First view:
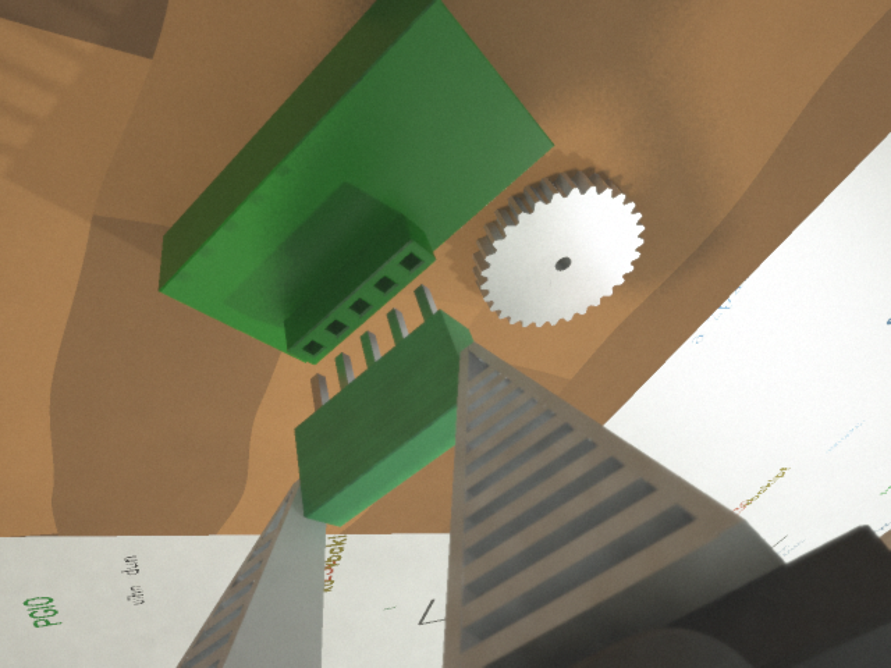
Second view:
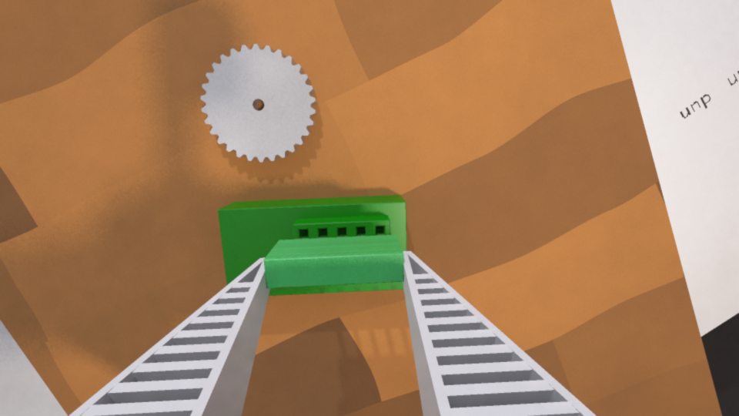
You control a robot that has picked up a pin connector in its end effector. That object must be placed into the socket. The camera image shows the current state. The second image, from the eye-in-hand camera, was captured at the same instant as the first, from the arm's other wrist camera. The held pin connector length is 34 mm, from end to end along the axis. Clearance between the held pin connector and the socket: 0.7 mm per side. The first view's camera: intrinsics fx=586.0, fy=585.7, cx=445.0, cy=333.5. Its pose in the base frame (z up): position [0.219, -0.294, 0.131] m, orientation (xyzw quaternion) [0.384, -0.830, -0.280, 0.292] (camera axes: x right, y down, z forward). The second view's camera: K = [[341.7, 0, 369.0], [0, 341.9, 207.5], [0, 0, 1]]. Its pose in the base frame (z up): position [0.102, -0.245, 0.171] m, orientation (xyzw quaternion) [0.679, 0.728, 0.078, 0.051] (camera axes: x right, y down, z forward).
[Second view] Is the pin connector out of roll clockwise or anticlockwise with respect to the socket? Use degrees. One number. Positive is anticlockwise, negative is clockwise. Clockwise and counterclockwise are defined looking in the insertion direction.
0
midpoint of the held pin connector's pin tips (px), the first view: (367, 335)
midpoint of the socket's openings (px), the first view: (360, 307)
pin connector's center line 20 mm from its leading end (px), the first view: (385, 407)
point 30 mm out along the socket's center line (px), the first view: (386, 410)
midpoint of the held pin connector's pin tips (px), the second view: (340, 239)
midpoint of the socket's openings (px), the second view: (342, 232)
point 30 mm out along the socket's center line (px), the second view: (337, 255)
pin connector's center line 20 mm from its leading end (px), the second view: (337, 256)
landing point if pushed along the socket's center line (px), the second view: (341, 233)
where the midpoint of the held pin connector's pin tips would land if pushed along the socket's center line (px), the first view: (359, 306)
